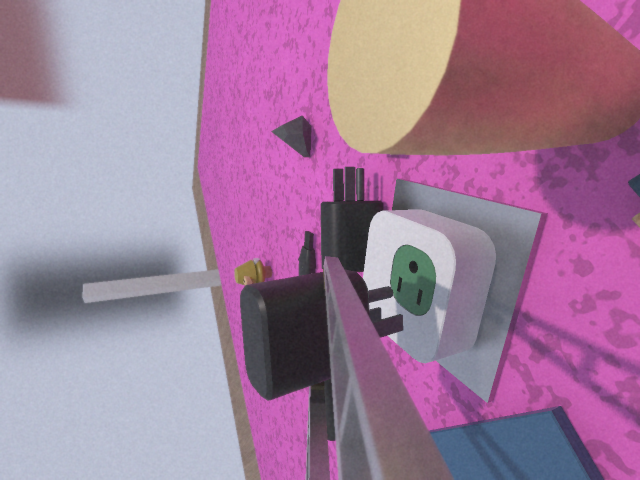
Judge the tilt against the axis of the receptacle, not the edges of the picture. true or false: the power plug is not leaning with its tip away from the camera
false

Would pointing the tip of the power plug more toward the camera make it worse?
No

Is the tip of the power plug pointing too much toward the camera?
No

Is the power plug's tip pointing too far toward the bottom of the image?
No

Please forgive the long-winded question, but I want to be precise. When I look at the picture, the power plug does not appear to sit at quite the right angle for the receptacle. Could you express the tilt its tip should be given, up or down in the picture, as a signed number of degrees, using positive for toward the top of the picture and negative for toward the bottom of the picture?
-2°

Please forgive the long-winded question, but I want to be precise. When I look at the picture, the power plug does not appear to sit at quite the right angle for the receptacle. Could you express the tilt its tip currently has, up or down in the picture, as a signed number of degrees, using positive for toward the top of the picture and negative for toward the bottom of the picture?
+2°

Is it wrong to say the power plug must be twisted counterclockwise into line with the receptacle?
Yes

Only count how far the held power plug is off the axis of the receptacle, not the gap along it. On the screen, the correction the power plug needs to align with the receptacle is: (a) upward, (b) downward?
(a) upward

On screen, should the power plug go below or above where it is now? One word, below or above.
above
